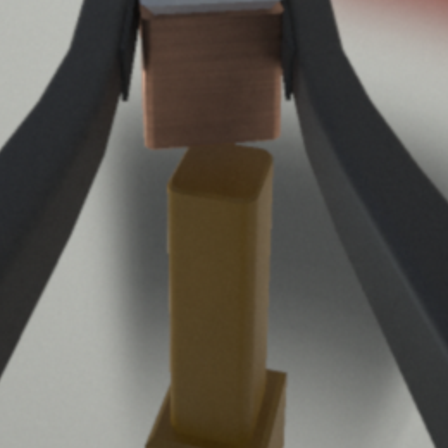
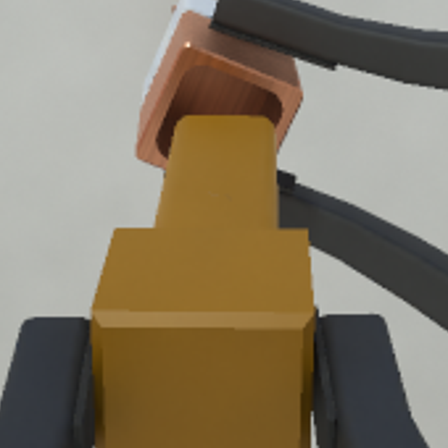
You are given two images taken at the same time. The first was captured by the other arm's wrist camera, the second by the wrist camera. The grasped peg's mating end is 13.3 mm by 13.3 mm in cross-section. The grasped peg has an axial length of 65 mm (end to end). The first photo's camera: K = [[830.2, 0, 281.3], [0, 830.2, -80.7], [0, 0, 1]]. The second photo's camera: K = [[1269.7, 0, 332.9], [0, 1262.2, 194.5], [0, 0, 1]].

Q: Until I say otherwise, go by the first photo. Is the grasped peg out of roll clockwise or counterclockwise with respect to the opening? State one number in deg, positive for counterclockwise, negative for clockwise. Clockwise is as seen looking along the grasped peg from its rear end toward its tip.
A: 23.0
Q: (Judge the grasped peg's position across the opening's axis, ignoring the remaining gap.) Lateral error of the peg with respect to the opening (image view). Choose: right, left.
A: Right
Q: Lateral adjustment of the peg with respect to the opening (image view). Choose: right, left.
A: Left
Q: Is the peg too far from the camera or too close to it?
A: Too close to the camera, by 1.3 mm.
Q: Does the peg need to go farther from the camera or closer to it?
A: Farther from the camera, by 1.3 mm.
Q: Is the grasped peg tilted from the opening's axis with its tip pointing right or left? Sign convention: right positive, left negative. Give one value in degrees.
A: 0.4
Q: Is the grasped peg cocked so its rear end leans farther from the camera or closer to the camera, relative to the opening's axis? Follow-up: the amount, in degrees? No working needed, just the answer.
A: Farther, 3.2 degrees
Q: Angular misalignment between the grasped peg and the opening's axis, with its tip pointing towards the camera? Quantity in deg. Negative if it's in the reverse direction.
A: 3.2
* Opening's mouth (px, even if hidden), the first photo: [207, 113]
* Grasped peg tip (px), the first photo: [221, 167]
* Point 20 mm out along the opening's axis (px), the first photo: [208, 232]
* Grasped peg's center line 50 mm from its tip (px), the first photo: [219, 425]
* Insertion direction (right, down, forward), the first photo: [0.02, -0.96, -0.27]
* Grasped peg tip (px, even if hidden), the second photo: [225, 161]
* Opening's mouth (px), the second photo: [219, 125]
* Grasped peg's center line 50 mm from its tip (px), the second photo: [210, 333]
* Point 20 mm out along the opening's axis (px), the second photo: [222, 178]
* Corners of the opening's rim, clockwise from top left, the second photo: [190, 57], [290, 98], [247, 190], [148, 152]
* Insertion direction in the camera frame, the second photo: [-0.10, -0.38, 0.92]
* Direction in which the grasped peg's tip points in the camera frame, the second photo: [-0.05, -0.36, 0.93]
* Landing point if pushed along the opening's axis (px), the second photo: [224, 141]
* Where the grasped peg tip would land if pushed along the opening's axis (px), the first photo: [221, 117]
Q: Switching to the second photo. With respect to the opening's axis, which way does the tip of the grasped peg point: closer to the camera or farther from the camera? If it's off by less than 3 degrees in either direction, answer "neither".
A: neither
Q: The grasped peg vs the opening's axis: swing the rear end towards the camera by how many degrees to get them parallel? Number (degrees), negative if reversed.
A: -1.5
